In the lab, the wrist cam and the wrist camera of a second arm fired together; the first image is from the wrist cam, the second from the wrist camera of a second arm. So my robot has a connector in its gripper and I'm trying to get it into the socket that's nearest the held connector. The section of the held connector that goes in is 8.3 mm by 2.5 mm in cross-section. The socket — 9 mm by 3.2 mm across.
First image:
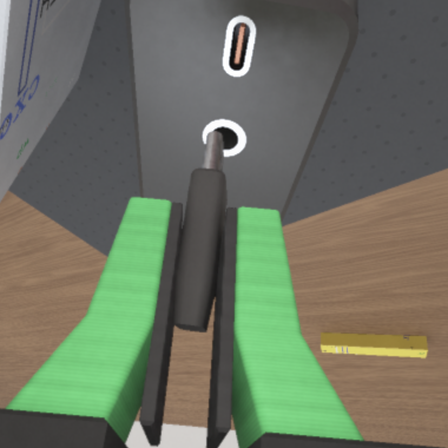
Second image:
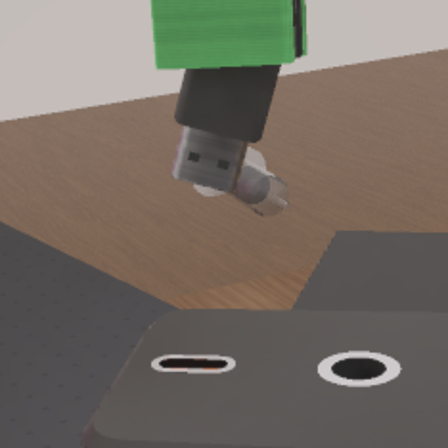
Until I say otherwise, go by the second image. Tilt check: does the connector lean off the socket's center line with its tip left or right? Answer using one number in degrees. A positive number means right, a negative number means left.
-18
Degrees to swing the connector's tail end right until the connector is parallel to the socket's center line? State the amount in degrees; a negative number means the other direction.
-18
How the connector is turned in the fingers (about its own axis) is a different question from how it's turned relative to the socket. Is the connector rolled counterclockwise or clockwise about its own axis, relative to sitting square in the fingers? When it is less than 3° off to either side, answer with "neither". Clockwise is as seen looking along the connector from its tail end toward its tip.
Counterclockwise
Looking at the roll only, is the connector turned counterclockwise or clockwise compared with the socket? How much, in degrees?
Counterclockwise, 7°
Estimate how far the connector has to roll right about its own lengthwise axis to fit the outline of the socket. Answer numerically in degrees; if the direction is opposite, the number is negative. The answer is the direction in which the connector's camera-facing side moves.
-7
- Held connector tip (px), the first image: [215, 145]
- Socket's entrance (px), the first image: [238, 47]
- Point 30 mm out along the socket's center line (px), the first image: [209, 156]
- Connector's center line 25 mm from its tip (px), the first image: [194, 297]
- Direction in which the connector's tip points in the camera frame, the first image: [0.13, -0.96, 0.24]
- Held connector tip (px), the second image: [202, 184]
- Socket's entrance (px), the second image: [193, 364]
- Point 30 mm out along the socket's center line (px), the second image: [175, 137]
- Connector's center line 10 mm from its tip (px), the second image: [222, 106]
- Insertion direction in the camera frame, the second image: [0.09, 0.97, 0.24]
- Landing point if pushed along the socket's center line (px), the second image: [216, 363]
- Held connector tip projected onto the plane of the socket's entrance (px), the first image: [237, 63]
